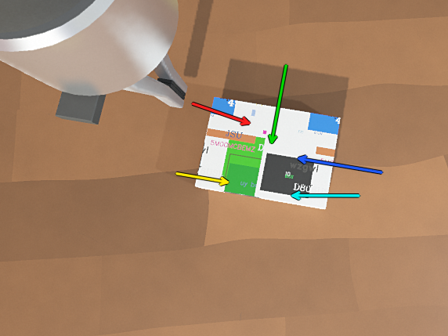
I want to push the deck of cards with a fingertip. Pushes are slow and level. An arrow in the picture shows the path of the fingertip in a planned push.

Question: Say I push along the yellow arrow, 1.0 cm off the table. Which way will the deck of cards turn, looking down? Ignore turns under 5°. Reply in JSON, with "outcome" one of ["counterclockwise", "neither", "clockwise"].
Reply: {"outcome": "counterclockwise"}
